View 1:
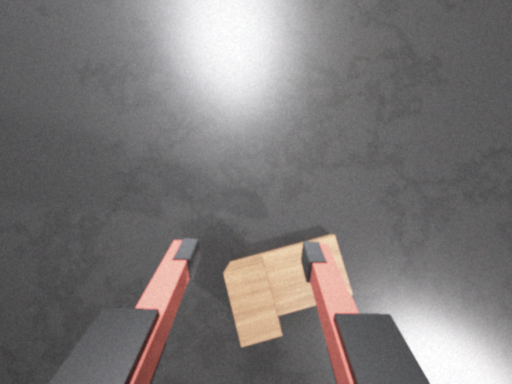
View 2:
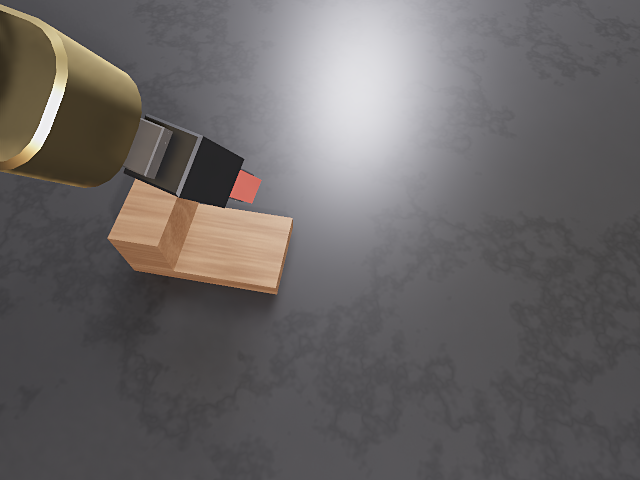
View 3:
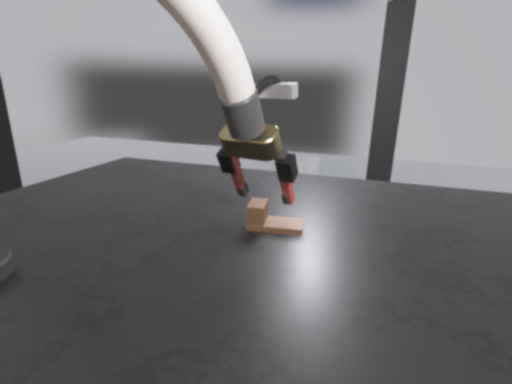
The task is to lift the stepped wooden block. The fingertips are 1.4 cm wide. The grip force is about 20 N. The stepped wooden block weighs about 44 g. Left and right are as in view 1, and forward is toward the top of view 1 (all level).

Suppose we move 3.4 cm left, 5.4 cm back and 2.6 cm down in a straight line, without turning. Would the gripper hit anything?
Yes.
